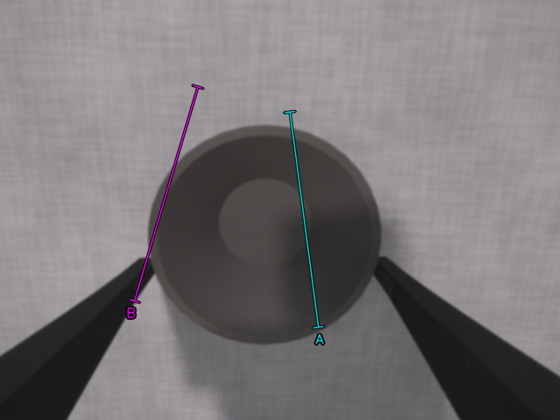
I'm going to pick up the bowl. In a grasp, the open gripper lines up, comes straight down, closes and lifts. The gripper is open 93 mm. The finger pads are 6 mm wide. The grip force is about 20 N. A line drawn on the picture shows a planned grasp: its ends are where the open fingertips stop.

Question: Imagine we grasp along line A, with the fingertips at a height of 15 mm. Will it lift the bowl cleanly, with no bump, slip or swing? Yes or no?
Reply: Yes
